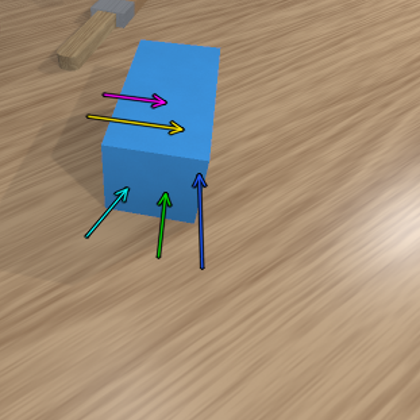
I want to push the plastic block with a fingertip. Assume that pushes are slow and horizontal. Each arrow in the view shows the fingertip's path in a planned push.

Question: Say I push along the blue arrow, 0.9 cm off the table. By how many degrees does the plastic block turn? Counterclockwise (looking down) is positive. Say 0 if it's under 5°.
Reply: 18
